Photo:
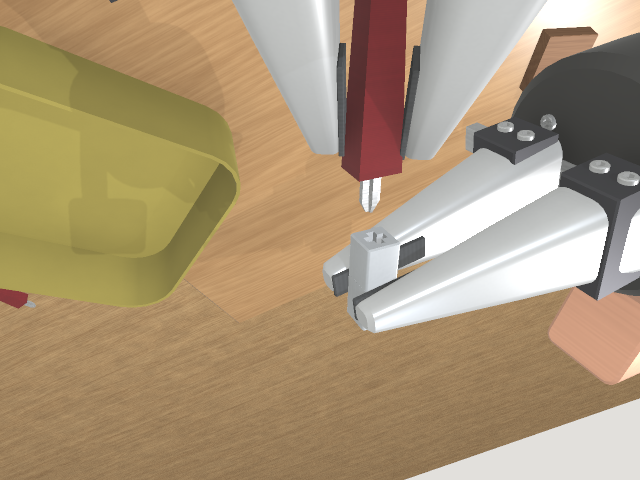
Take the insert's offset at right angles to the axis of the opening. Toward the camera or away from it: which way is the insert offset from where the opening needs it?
Away

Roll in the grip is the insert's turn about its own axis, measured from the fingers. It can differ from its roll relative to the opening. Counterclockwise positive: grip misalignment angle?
+31°

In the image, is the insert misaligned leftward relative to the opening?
Yes

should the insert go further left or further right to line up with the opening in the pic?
further right
